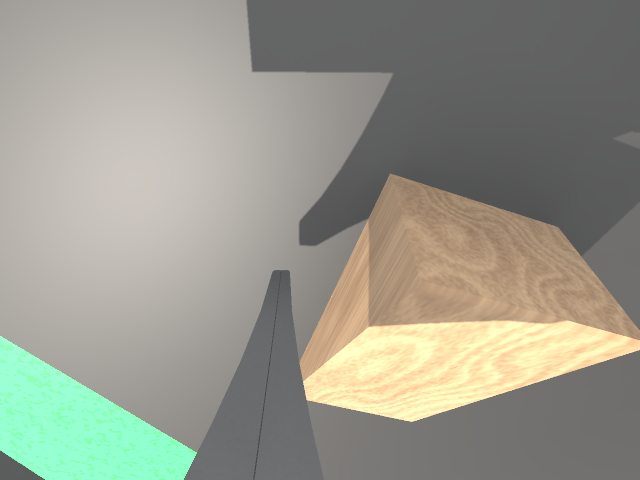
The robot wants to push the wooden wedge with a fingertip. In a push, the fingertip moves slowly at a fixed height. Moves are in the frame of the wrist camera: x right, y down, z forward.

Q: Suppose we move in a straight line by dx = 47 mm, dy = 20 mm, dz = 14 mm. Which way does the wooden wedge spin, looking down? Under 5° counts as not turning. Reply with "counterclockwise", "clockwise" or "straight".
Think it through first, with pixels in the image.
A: The push goes from (282, 279) to (437, 340).
In the image, it goes mostly right.
The center of mass is at (430, 323). Projected to the push's height, it's at (429, 319).
The push's line passes below the center of mass.
Pushing right, below the center of mass, turns it counterclockwise.
Answer: counterclockwise
